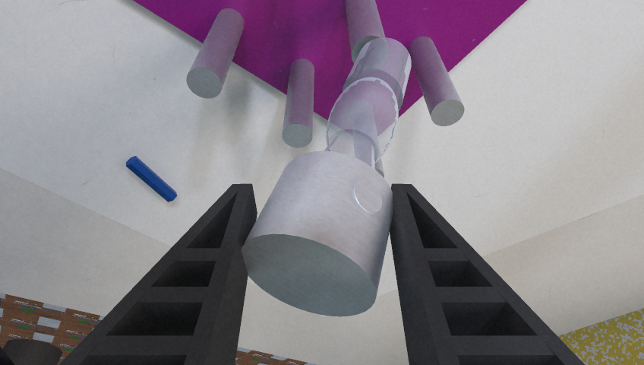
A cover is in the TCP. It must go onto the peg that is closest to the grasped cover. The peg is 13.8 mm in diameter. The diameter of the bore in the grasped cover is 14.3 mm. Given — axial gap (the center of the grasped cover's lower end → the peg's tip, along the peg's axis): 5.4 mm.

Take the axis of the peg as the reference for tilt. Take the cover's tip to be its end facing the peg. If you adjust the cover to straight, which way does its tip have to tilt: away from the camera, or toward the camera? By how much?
Toward the camera, 6 degrees

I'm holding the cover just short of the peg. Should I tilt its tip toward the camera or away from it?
Toward the camera.

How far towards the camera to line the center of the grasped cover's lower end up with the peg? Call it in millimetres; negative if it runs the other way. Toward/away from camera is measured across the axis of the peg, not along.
2

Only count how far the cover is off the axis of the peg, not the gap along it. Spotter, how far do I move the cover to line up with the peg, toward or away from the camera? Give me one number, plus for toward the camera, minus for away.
+2 mm

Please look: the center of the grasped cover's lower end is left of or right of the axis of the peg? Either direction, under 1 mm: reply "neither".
Right

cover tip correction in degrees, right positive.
-15

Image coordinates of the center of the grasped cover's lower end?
(384, 63)

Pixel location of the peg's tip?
(370, 53)

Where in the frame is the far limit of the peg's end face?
(373, 70)

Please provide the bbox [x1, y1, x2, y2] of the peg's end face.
[351, 35, 388, 70]

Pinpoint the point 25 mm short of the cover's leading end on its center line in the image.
(370, 100)

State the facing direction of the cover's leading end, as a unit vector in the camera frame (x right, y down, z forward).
[0.28, -0.68, 0.68]

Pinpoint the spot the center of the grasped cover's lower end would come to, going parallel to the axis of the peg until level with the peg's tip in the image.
(382, 56)

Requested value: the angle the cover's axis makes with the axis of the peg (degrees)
16
